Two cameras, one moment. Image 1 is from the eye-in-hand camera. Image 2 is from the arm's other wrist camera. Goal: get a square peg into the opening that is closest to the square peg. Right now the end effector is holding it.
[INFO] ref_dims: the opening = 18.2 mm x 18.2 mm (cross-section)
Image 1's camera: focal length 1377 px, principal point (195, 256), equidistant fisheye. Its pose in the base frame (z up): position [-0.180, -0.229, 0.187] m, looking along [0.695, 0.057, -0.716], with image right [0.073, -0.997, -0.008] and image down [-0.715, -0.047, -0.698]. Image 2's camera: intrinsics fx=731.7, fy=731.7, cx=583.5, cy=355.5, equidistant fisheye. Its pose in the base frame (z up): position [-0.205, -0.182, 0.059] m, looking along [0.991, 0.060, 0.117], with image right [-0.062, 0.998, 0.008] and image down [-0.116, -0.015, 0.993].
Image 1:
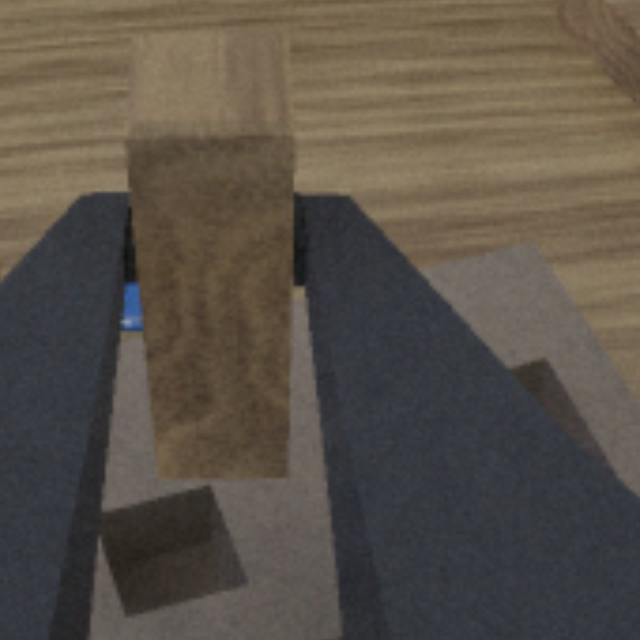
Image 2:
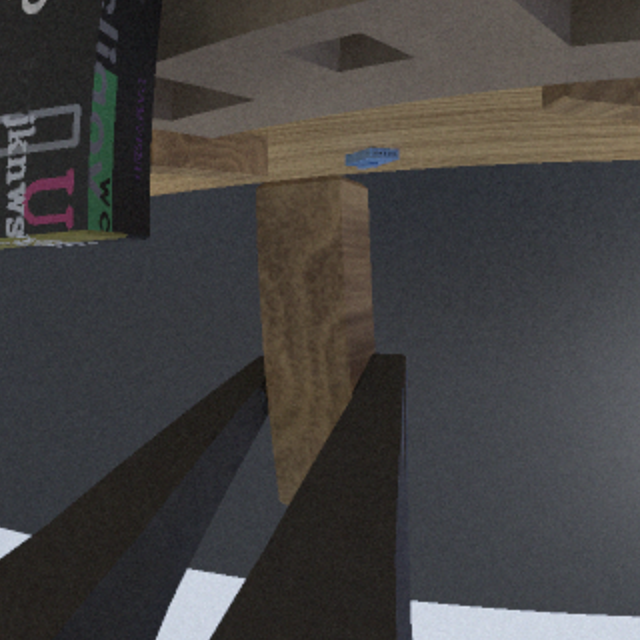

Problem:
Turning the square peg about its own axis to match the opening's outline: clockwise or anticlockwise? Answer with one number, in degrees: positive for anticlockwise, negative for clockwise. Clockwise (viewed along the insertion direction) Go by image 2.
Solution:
18
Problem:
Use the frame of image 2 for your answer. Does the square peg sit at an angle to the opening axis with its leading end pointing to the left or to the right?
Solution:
left
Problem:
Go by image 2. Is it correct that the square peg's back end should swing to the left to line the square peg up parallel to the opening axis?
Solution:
yes
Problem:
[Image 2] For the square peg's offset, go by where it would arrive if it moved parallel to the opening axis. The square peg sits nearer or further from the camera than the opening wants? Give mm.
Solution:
Further, 5.9 mm.
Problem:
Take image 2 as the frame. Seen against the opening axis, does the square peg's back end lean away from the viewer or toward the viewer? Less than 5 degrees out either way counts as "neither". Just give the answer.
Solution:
neither
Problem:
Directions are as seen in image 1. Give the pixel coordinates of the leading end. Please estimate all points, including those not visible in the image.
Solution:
(223, 433)
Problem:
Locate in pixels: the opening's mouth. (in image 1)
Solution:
(169, 549)
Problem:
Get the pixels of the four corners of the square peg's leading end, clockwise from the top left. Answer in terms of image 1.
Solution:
(170, 391), (276, 389), (278, 476), (167, 478)
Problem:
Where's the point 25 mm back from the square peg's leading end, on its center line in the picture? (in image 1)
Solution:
(218, 306)
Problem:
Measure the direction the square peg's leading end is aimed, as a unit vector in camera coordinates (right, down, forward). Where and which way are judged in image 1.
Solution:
[0.04, 0.70, 0.72]
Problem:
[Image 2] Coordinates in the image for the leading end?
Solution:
(313, 182)
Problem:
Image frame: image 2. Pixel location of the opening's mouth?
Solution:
(348, 54)
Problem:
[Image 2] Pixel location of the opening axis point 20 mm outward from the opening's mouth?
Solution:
(345, 159)
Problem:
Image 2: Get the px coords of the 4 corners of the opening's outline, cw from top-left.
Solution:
(279, 52), (360, 32), (415, 57), (338, 72)
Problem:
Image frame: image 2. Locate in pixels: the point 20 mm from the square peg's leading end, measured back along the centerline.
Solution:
(317, 288)
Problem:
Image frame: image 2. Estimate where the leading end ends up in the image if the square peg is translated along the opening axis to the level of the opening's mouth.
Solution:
(317, 62)
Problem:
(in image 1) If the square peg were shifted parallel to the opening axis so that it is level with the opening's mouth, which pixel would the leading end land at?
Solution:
(221, 529)
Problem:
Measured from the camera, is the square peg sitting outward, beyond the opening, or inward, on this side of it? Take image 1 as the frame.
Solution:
Outward
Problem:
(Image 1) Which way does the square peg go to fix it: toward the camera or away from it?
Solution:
Toward the camera, 3.3 mm.
